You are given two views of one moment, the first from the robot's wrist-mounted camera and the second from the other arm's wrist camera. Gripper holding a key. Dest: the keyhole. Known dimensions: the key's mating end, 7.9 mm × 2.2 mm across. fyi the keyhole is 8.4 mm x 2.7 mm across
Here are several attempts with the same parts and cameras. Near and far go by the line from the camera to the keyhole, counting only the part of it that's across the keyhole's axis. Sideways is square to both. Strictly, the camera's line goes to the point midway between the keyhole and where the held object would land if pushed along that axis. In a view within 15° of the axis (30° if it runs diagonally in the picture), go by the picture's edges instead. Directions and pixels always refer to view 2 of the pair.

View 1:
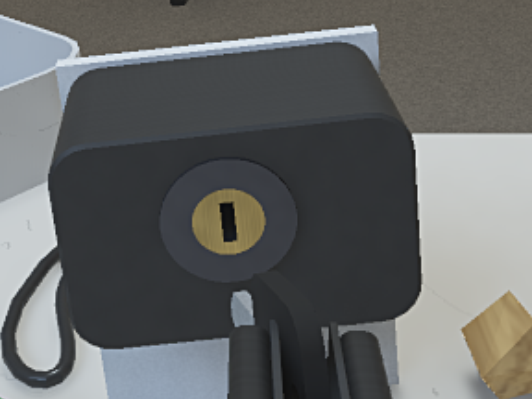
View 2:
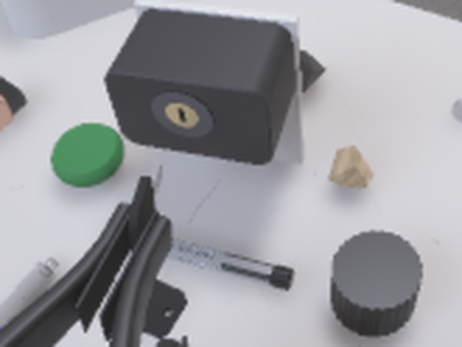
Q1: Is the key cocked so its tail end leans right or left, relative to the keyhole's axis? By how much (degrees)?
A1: Right, 4 deg
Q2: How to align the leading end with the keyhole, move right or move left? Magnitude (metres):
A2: Left, 0.0006 m
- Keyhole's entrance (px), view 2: [181, 115]
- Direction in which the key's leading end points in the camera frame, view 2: [0.03, -0.54, 0.84]

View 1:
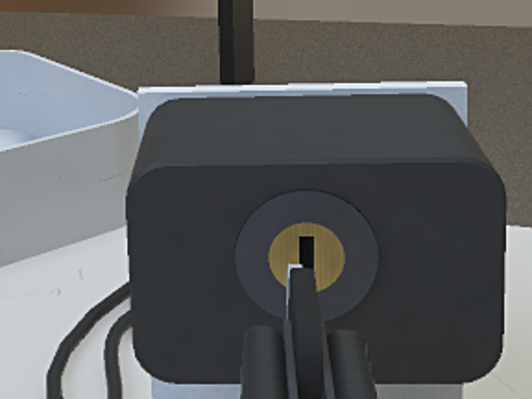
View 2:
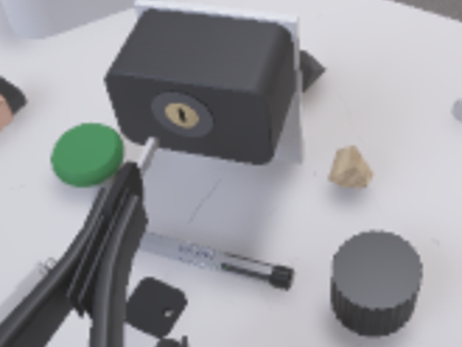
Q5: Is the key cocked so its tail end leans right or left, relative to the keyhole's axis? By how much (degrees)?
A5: Left, 1 deg
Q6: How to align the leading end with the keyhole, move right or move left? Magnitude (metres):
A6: Right, 0.0053 m
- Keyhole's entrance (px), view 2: [181, 115]
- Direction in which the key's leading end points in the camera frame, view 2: [0.24, -0.72, 0.65]

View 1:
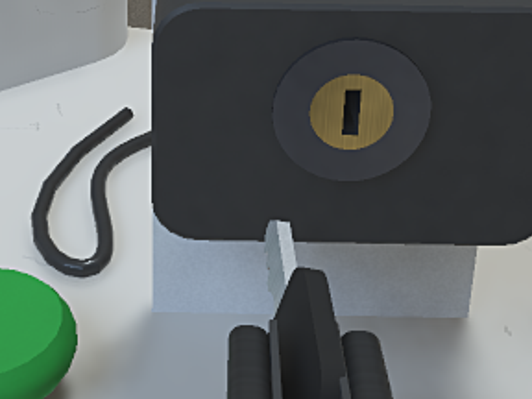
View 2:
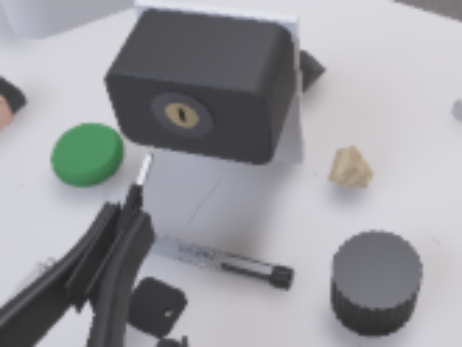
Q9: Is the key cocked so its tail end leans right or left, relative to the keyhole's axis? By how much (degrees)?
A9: Right, 5 deg
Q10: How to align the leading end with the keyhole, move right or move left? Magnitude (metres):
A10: Right, 0.0048 m
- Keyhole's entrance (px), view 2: [181, 115]
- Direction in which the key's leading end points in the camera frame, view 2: [0.19, -0.83, 0.53]

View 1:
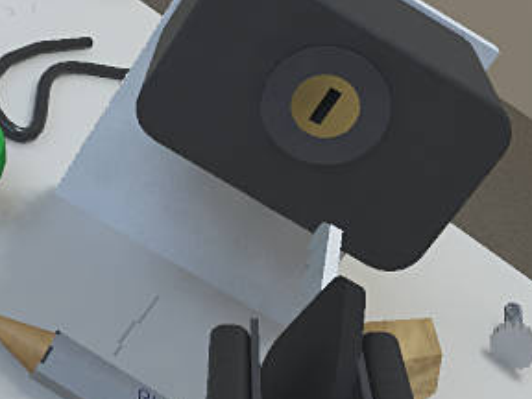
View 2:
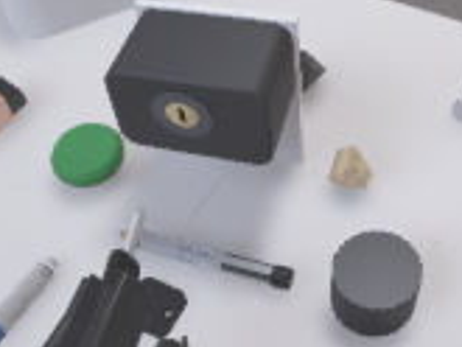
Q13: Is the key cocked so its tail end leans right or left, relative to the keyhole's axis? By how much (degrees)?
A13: Right, 6 deg
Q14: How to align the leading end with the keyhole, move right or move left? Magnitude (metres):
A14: Left, 0.0009 m
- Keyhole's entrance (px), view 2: [181, 115]
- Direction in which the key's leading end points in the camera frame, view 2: [0.21, -0.87, 0.44]

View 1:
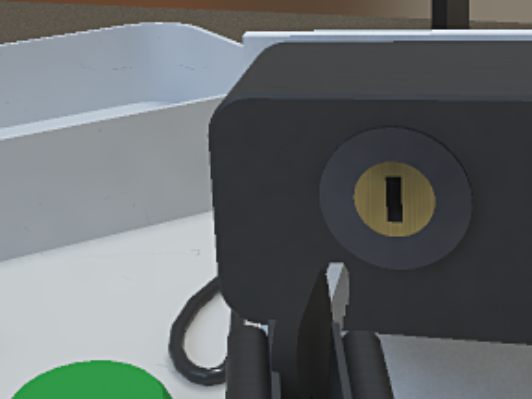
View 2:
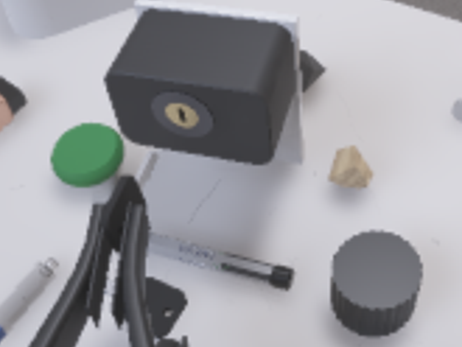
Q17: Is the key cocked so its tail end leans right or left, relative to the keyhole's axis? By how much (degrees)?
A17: Left, 1 deg
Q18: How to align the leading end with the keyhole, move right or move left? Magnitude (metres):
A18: Right, 0.0035 m
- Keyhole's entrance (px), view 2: [181, 115]
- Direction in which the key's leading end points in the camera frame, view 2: [0.25, -0.73, 0.63]
